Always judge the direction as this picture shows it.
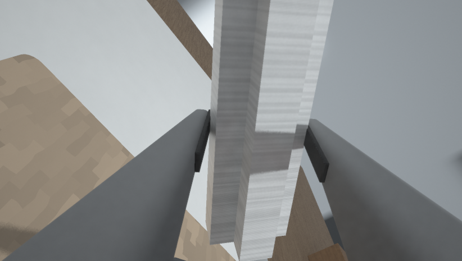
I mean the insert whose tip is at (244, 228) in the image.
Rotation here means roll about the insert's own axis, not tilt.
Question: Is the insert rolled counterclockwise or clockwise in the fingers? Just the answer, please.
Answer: counterclockwise
